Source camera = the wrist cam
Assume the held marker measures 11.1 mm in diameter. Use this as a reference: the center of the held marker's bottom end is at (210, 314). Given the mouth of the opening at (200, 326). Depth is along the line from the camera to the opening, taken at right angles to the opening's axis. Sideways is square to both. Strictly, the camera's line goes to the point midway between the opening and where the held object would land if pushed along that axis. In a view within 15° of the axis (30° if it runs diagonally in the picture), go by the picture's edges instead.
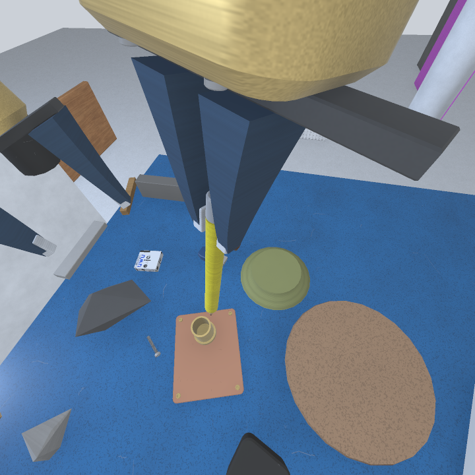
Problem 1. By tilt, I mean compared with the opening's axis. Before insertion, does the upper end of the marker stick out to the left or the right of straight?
right
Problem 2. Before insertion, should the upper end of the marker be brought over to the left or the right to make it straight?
left
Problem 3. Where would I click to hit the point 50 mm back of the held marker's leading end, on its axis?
(212, 289)
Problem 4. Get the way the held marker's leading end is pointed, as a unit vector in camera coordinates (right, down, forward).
[-0.11, 0.64, 0.76]
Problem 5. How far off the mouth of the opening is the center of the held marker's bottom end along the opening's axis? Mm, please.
Unclear from this far: probably 0 to 19 mm. A closer look would help.
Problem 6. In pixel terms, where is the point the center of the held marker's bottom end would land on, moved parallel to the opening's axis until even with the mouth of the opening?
(212, 319)
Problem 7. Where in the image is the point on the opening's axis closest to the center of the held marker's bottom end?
(198, 322)
